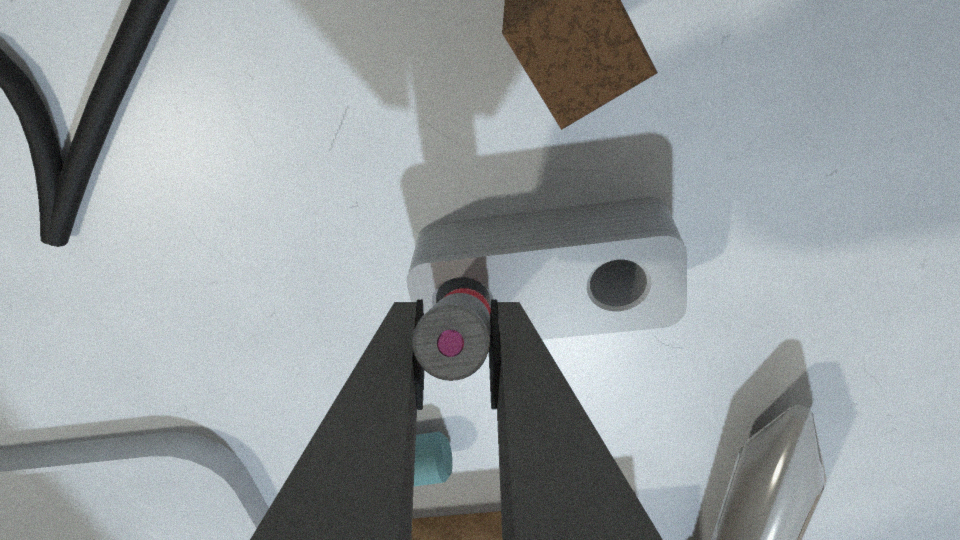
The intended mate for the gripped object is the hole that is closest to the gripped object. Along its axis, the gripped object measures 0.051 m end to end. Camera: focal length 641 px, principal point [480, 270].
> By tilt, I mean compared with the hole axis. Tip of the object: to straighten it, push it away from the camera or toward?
Toward
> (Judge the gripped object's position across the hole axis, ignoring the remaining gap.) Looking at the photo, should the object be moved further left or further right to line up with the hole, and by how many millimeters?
Further left, 0.8 mm
